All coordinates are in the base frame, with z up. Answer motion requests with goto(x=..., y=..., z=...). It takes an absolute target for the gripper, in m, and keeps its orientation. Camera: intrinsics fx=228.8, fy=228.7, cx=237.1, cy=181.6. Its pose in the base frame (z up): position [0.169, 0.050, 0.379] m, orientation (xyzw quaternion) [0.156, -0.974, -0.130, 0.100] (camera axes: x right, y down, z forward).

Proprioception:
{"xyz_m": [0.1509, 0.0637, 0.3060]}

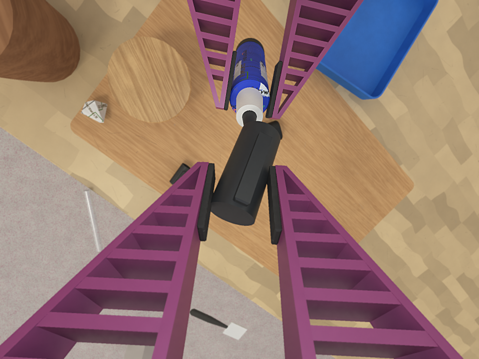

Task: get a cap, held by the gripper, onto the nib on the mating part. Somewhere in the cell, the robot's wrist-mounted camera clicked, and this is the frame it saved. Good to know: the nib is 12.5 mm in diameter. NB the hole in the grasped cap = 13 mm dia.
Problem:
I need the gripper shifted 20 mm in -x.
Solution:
goto(x=0.1309, y=0.0637, z=0.3060)
